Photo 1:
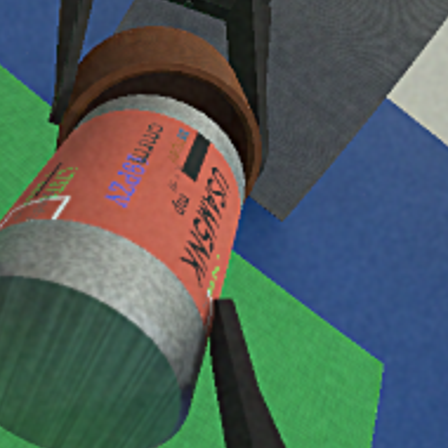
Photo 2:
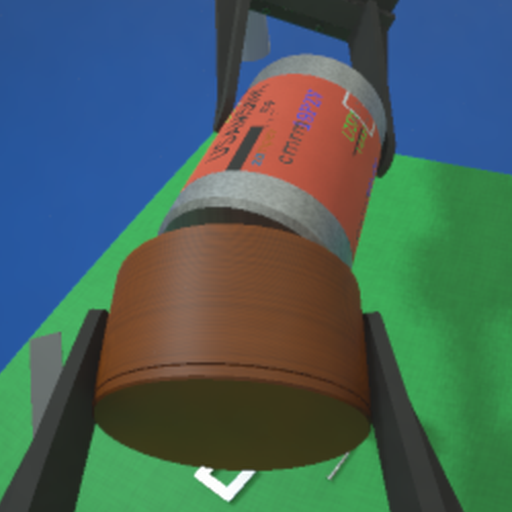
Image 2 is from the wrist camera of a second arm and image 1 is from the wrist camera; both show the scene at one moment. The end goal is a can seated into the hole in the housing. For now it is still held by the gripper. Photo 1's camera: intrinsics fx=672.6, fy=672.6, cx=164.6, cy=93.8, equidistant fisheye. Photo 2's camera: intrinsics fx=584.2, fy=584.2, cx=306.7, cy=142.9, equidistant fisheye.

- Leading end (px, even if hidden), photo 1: [153, 178]
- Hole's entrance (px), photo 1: [159, 160]
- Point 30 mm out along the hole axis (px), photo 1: [164, 204]
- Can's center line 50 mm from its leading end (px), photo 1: [112, 261]
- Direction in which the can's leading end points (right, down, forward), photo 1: [0.22, -0.37, 0.90]
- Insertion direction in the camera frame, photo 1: [-0.07, -0.38, 0.92]
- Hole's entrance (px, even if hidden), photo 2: [237, 301]
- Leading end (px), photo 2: [245, 278]
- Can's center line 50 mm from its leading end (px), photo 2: [286, 182]
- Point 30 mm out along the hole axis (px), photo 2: [242, 227]
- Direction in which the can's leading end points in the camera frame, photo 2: [-0.24, 0.56, -0.79]
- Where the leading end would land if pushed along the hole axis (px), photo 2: [244, 305]
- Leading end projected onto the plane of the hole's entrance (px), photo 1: [152, 163]
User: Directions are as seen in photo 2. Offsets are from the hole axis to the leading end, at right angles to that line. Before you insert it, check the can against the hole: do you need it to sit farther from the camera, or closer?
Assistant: Closer
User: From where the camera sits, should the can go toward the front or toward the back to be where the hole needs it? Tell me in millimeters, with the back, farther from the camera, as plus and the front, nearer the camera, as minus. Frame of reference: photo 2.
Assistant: -2.0 mm
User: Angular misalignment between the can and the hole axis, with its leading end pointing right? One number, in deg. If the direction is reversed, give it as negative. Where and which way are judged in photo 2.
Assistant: -16
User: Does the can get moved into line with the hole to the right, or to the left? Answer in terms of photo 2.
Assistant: left
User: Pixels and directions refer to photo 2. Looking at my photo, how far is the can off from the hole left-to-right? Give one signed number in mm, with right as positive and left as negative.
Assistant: +2.0 mm
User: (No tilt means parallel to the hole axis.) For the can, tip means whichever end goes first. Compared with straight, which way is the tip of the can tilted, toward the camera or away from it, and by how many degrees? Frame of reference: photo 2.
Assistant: Toward the camera, 5°
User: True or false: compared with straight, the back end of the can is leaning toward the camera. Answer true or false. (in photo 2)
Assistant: false
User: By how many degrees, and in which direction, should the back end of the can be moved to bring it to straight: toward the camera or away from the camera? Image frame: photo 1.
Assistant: 2°, away from the camera
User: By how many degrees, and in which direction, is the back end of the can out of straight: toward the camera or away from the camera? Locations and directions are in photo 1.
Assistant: 2°, toward the camera
